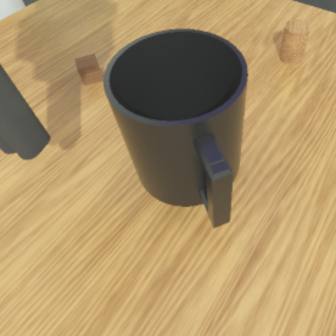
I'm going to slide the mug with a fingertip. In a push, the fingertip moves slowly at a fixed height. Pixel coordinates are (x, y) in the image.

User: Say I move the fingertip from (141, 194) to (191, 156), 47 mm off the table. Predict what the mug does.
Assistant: It slides, and turns counterclockwise by about 10° (seen from above).
